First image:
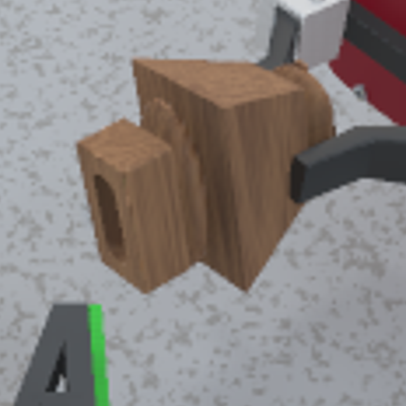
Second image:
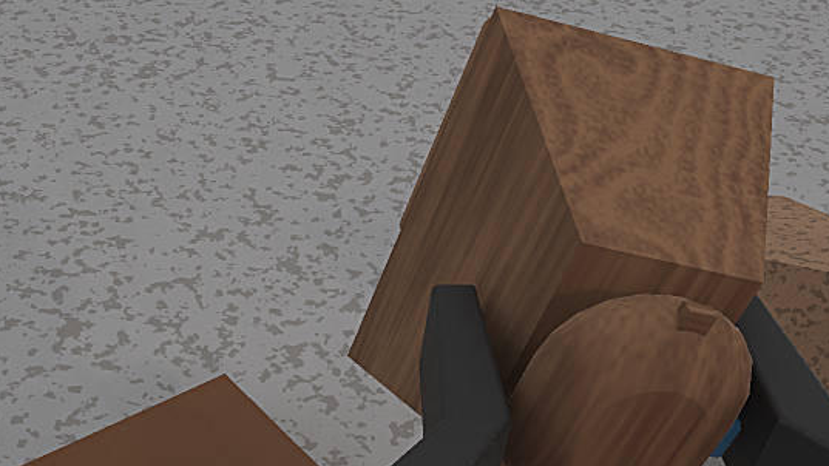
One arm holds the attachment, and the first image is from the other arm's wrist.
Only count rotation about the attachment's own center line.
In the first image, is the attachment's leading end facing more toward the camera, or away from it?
toward
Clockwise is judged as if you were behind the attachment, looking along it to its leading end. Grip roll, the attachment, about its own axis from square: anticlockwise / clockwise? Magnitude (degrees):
14° clockwise
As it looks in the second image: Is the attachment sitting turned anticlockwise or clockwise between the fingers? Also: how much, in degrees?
14° clockwise
